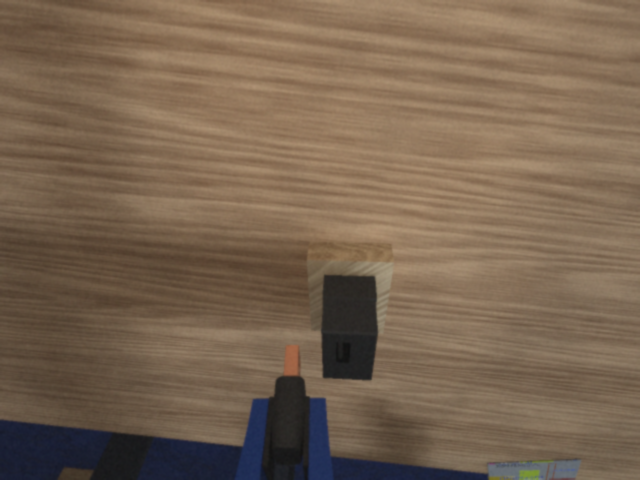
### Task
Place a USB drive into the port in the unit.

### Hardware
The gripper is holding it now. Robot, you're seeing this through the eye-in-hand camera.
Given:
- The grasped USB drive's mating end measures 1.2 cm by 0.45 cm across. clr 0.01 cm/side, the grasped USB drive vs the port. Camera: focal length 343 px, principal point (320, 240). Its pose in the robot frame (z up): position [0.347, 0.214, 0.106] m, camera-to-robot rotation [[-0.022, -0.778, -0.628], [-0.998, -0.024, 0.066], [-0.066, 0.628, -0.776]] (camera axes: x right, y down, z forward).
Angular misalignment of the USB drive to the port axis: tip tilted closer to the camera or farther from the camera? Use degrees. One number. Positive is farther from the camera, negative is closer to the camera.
-2.3

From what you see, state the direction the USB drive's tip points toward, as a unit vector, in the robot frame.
[0.05, 0.07, -1.00]

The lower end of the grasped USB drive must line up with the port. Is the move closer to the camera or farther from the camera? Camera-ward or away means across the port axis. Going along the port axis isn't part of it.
Closer

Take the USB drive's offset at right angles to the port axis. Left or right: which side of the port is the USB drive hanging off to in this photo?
left

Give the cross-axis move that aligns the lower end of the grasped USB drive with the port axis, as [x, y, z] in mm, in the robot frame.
[-0.2, -17.0, 0.0]

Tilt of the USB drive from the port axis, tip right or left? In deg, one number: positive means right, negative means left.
-4.2

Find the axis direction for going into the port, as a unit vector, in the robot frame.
[0.00, 0.00, -1.00]

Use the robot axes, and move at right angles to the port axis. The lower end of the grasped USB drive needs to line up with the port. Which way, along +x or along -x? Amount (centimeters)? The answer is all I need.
-x, 0.02 cm

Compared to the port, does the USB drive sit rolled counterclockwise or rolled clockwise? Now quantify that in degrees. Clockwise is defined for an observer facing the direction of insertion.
Clockwise, 0.5°

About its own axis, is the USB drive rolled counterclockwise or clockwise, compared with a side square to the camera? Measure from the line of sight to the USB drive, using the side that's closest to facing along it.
Counterclockwise
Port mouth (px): (343, 352)
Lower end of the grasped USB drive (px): (293, 354)
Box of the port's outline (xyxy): [336, 342, 350, 362]
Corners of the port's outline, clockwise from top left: (336, 342), (350, 342), (349, 362), (336, 362)
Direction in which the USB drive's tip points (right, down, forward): [-0.01, -0.66, 0.75]
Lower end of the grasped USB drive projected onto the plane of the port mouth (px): (294, 350)
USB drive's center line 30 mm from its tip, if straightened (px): (279, 449)
